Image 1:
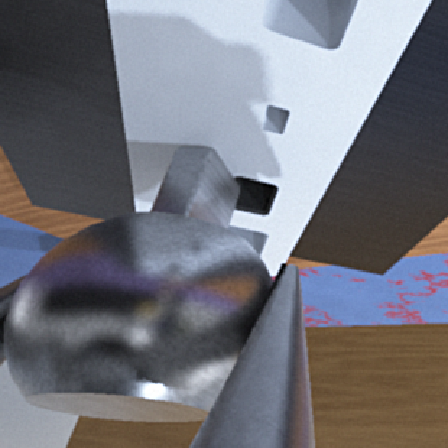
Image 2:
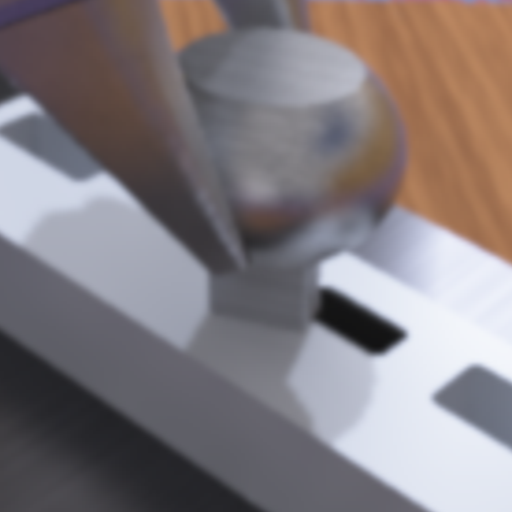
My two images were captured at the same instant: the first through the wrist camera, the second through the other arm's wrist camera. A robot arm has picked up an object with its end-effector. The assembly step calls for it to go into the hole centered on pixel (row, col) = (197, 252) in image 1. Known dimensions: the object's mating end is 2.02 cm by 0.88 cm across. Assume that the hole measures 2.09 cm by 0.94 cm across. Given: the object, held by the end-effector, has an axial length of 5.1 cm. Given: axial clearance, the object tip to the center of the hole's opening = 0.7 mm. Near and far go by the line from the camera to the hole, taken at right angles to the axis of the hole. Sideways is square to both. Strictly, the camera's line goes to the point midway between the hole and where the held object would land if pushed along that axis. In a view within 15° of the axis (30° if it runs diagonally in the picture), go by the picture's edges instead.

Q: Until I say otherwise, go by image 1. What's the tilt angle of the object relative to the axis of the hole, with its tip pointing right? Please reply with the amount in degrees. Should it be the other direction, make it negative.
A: -1
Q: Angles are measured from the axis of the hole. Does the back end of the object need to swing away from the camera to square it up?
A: Yes
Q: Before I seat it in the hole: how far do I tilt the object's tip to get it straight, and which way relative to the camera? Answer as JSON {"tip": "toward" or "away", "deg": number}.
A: {"tip": "toward", "deg": 3}
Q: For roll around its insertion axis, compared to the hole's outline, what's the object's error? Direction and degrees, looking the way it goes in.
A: Counterclockwise 25°
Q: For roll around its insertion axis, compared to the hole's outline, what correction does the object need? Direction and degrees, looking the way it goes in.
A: Clockwise 25°
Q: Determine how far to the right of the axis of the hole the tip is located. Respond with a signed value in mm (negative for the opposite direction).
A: -11.7
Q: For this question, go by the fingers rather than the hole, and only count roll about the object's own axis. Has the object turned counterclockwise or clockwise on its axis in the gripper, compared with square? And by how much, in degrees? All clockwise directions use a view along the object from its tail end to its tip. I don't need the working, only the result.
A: 0°
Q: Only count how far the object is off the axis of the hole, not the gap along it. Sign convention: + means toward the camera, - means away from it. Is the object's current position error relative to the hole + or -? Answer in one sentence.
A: The error is +.
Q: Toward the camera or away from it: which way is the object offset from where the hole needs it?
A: Toward
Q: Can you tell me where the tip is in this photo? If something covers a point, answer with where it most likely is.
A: (210, 168)
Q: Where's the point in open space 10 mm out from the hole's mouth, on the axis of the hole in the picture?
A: (240, 232)
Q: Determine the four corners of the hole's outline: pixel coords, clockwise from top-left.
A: (237, 177), (275, 186), (265, 215), (230, 207)
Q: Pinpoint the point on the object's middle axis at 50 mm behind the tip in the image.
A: (126, 403)
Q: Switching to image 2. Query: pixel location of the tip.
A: (262, 311)
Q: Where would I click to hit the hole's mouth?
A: (350, 319)
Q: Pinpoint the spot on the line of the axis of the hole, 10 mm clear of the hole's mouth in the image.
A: (355, 278)
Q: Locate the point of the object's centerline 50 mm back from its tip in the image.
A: (271, 70)
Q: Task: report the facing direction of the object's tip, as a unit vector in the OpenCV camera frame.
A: [-0.08, 0.78, 0.62]
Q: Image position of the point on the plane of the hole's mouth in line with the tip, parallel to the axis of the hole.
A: (262, 314)
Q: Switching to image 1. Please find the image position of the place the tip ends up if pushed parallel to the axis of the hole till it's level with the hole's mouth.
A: (211, 166)
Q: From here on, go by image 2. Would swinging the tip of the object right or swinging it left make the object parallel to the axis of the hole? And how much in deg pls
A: Left, 2°
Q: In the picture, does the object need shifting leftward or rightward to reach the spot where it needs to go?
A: It needs shifting rightward.
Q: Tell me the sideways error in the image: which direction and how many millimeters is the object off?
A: Left, 17.1 mm
